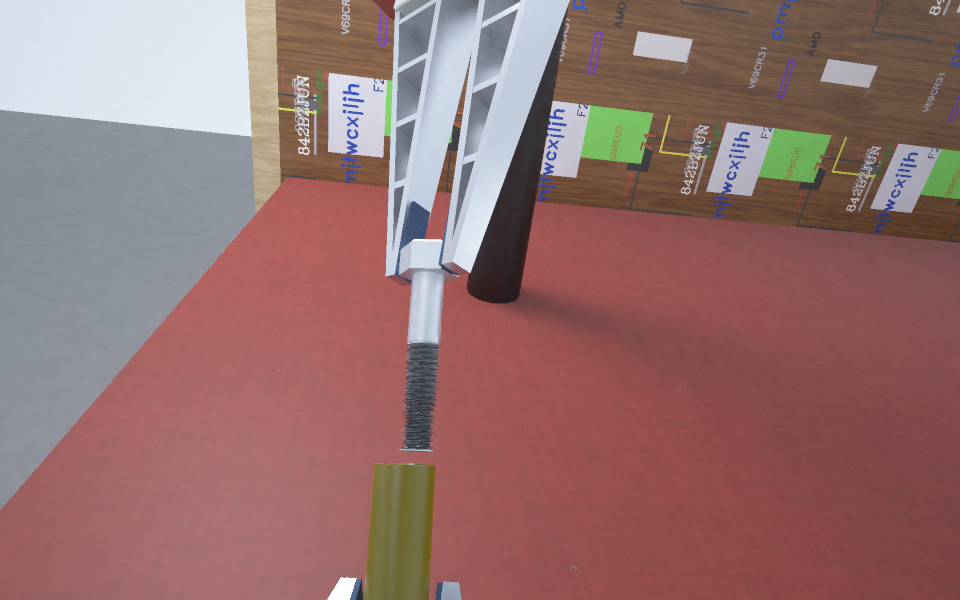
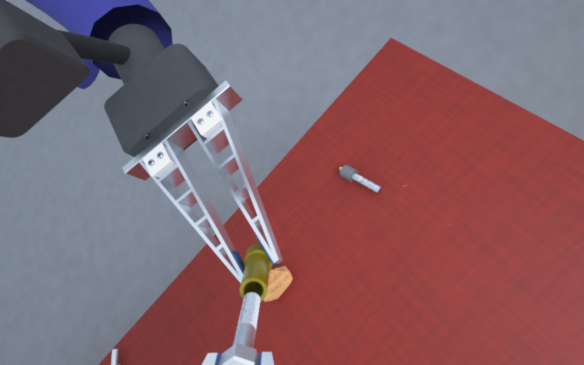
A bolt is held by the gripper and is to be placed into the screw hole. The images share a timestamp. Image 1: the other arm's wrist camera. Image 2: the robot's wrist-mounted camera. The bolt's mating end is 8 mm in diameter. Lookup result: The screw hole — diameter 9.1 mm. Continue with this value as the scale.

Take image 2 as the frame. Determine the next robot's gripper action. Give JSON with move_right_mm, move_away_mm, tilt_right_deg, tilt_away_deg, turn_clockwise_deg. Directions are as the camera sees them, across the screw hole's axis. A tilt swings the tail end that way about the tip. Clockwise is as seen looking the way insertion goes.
{"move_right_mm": 0.0, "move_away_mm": -2.9, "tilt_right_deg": 0, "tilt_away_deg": 0, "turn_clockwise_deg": 0}
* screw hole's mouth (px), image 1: (405, 464)
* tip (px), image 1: (416, 451)
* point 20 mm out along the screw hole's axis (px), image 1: (411, 372)
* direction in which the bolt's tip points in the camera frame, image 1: [-0.04, 0.97, -0.25]
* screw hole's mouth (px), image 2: (253, 290)
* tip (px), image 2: (252, 299)
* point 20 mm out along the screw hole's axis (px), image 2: (249, 314)
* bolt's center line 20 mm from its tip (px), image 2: (247, 324)
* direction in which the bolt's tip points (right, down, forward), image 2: [-0.02, -0.19, 0.98]
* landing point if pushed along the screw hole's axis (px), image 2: (252, 296)
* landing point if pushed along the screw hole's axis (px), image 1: (416, 464)
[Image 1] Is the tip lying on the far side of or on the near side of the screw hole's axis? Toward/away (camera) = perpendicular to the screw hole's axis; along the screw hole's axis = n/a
far side
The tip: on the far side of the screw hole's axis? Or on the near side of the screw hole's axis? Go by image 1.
far side
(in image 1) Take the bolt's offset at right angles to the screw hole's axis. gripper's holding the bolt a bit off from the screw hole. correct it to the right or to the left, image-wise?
to the left
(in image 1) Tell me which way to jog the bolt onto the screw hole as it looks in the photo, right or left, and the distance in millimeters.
Left, 2.4 millimeters
